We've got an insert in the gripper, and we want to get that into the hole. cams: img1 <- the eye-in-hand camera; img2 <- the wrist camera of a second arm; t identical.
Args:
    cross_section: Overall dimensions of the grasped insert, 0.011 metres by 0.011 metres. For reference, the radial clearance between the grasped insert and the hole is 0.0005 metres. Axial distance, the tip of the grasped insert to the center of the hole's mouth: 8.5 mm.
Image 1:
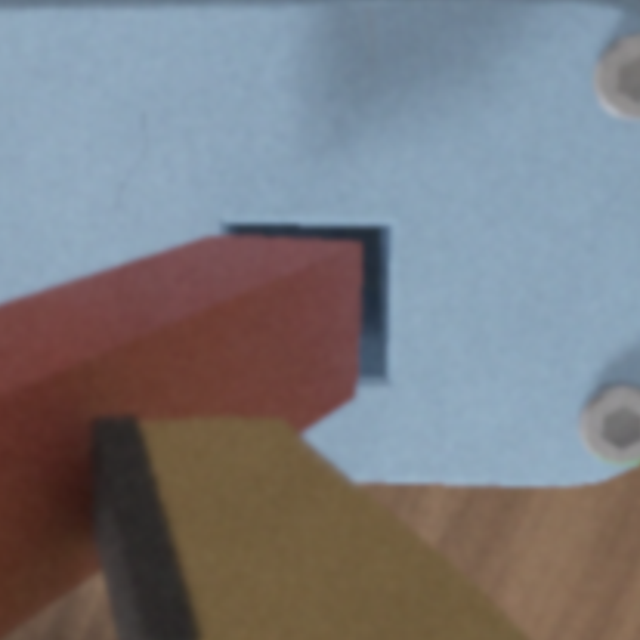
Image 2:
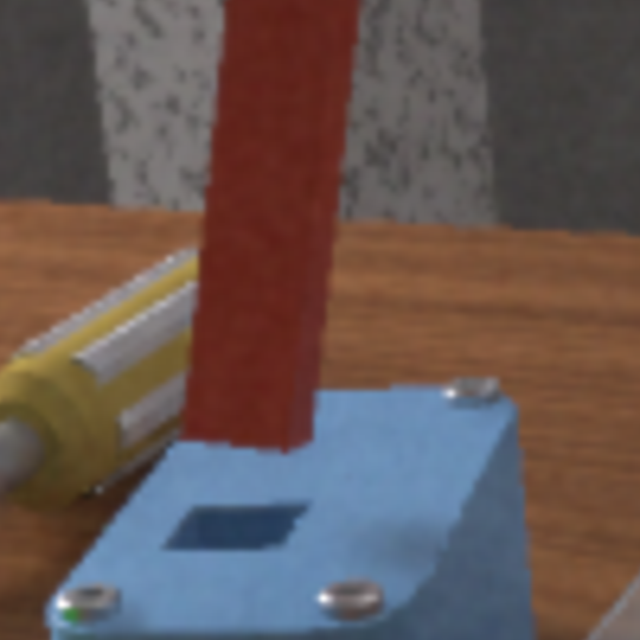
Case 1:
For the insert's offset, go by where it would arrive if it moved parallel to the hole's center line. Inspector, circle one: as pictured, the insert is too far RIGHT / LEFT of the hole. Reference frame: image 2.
Right
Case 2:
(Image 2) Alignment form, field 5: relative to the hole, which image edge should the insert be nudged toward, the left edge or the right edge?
Left edge
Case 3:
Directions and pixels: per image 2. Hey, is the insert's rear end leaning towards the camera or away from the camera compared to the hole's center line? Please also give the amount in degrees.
Away, 11 degrees
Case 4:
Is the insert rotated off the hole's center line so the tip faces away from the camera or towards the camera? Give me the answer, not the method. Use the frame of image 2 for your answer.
Towards
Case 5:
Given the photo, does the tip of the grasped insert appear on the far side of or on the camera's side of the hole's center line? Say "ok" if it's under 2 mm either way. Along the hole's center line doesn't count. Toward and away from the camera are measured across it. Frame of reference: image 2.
ok
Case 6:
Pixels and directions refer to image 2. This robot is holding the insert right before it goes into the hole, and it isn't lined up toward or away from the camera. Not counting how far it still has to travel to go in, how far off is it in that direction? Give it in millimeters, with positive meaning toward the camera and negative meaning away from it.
-1 mm
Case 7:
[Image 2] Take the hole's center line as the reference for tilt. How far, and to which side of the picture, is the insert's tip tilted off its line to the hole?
13° to the left
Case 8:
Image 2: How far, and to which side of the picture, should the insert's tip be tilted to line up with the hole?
13° to the right
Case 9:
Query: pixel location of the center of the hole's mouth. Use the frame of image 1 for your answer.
(307,302)
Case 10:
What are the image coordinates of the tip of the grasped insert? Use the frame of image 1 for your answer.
(282,315)
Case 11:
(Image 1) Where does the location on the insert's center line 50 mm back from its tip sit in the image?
(32,435)
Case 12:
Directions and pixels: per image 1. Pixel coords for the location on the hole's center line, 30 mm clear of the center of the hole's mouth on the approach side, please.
(306,438)
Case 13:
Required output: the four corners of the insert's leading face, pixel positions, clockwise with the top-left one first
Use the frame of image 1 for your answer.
(210,234), (362,242), (357,397), (206,385)
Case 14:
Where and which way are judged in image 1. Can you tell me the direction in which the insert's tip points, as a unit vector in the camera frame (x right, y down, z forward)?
[0.43, -0.10, 0.90]
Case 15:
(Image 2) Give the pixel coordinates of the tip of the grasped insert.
(246,441)
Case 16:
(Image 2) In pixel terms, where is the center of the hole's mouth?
(236,526)
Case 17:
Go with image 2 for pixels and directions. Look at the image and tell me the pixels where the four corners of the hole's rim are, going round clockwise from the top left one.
(195,507), (307,504), (279,546), (164,549)
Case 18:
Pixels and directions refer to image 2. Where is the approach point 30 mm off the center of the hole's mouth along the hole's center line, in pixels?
(203,242)
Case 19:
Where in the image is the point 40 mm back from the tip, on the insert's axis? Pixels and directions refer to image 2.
(289,40)
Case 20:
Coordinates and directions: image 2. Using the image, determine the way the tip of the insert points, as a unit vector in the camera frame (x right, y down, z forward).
[-0.09, 0.97, 0.22]
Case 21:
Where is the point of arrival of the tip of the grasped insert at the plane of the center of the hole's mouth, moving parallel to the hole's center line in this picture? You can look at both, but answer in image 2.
(255,520)
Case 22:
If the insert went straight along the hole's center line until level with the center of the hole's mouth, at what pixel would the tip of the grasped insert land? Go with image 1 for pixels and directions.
(284,282)
